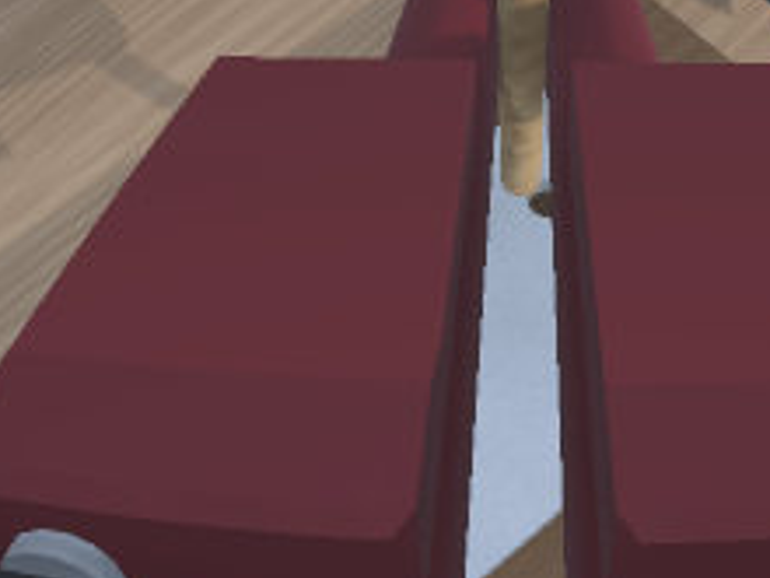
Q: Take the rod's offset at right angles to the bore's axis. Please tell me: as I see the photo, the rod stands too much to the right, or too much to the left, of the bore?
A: Too much to the left
